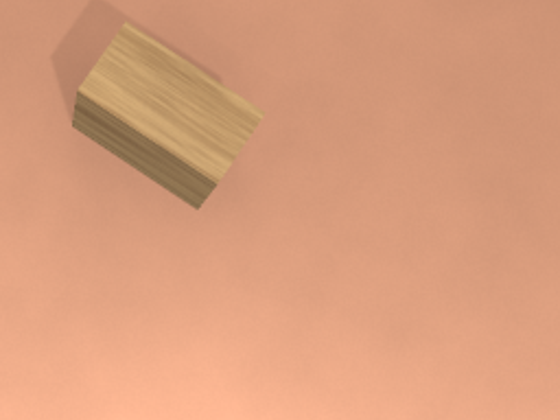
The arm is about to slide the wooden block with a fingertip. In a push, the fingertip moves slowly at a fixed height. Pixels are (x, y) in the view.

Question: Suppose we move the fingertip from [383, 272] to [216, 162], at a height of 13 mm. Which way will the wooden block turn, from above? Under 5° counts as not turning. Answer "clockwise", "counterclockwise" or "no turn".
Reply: no turn
